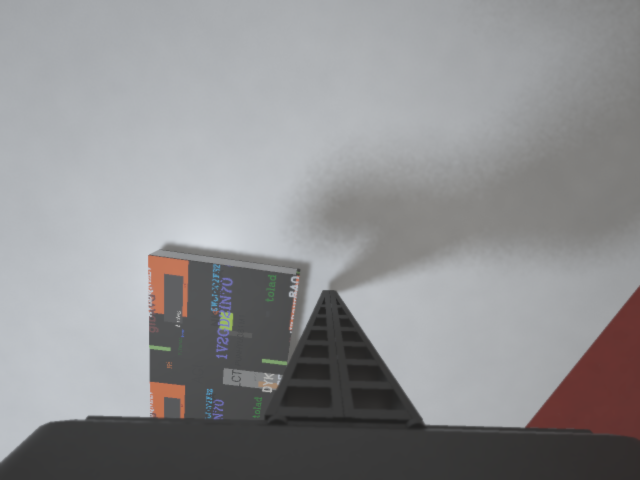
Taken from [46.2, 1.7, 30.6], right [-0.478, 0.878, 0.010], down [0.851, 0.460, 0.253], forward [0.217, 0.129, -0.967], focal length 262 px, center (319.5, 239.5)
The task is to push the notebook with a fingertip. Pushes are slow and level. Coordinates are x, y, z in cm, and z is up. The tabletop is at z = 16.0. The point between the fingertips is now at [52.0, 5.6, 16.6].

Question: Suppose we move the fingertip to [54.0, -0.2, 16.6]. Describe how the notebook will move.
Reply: It slides, and turns counterclockwise by about 25° (seen from above).

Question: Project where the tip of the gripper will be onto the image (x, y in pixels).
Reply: [223, 278]

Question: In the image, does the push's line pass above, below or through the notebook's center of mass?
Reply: Above it
